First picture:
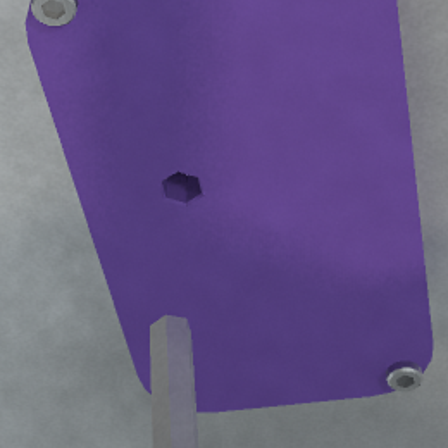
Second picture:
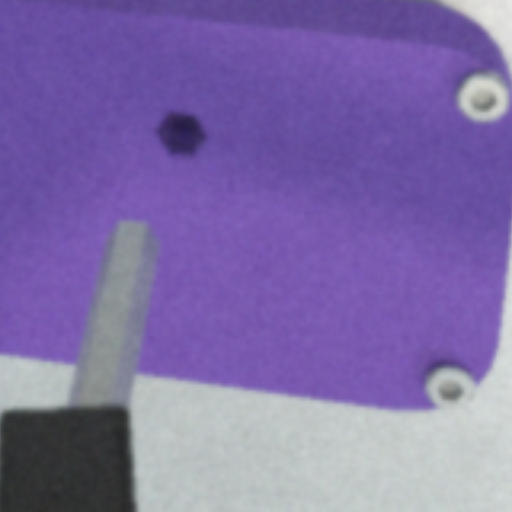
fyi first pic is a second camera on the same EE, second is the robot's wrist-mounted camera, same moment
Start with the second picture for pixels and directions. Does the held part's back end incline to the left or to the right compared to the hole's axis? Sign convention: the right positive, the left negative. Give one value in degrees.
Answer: 2
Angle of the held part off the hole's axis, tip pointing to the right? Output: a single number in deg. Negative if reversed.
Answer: -2
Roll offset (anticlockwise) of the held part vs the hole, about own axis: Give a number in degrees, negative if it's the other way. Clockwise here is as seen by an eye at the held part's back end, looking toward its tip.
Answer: 1
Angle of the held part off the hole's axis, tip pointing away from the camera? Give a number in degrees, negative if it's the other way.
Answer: -6
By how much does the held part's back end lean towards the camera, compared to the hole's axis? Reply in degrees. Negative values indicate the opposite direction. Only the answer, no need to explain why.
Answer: -6
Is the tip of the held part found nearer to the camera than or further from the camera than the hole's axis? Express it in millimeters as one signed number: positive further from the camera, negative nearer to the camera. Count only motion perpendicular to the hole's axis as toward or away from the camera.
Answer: 0
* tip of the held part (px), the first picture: [170, 327]
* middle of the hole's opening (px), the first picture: [181, 189]
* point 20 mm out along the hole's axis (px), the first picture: [174, 292]
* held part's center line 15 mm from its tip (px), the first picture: [174, 423]
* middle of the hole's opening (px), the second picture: [180, 135]
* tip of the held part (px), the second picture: [133, 238]
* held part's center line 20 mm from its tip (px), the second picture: [103, 378]
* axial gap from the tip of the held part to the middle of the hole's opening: 24 mm
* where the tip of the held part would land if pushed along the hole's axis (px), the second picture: [163, 128]
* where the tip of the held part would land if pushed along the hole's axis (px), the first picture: [180, 200]
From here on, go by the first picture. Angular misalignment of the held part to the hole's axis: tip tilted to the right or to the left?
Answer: left
